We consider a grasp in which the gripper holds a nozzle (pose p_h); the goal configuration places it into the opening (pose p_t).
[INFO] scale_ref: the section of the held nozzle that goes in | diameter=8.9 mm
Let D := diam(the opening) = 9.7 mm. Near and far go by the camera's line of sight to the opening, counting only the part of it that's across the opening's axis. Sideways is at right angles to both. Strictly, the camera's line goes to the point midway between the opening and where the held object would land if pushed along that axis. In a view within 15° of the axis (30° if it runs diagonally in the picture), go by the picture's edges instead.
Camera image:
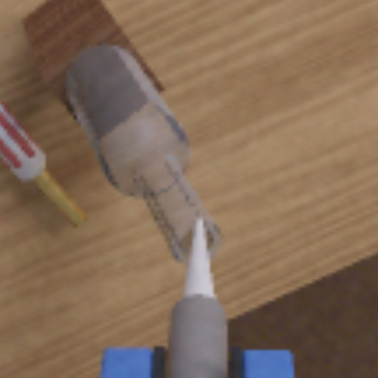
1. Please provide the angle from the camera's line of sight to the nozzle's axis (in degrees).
27
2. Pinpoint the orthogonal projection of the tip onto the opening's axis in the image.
(203, 254)
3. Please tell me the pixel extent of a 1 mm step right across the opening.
3.6
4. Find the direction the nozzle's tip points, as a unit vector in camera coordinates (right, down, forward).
[0.01, -0.56, 0.83]
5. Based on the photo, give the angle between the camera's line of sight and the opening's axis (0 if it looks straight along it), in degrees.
33
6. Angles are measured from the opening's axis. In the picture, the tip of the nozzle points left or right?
right
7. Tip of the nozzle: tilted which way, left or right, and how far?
14° to the right
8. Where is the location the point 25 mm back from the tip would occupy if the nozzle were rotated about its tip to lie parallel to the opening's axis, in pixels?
(227, 267)
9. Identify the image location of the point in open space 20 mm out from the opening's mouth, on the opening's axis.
(217, 279)
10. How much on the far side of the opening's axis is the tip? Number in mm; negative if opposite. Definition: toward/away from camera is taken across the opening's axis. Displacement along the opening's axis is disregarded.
-9.8
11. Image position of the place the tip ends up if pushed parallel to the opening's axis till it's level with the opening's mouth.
(192, 210)
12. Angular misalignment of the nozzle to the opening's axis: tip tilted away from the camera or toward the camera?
Away
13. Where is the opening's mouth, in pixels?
(196, 243)
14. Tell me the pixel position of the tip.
(199, 221)
